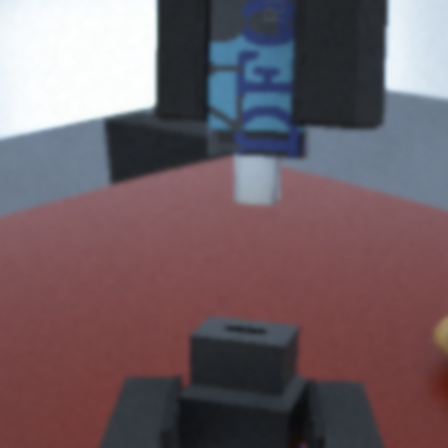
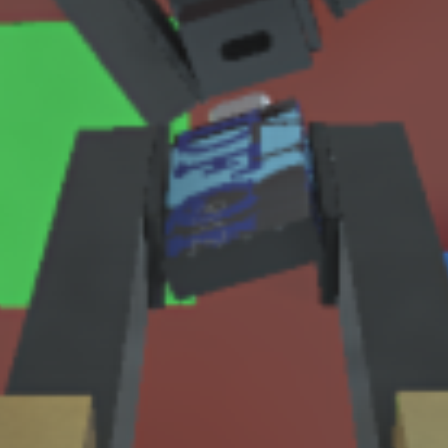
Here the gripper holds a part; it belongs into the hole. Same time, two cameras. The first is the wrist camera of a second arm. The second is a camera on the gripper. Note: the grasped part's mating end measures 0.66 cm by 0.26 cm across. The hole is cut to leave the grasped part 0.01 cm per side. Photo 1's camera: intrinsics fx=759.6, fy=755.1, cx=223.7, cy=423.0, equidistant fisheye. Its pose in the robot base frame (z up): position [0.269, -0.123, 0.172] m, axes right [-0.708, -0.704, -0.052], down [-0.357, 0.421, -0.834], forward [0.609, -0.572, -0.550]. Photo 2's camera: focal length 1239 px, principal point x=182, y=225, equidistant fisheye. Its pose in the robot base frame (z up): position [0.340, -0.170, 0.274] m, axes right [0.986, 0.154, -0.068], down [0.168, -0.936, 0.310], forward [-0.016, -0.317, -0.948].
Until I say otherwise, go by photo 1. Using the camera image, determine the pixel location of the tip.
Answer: x=256, y=202
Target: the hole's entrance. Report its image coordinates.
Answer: x=245, y=330
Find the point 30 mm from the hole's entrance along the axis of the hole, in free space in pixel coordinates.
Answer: x=251, y=131
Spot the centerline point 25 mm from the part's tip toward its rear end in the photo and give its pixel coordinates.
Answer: x=261, y=32
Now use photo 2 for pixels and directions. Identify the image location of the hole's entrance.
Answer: x=246, y=46
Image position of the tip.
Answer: x=239, y=108
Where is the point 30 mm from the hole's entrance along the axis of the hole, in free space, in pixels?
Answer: x=249, y=141
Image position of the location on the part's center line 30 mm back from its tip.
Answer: x=242, y=236
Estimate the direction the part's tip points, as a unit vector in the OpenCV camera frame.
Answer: [0.04, -0.46, 0.89]
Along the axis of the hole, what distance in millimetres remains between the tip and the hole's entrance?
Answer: 20 mm
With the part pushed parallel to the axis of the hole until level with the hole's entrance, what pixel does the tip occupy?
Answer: x=239, y=50
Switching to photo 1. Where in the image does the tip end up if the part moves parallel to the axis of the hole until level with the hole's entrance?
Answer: x=252, y=330
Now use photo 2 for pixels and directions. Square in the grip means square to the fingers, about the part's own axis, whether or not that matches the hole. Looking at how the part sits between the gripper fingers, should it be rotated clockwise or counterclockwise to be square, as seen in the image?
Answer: Clockwise
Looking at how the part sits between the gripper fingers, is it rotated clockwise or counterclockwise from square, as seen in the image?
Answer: Counterclockwise
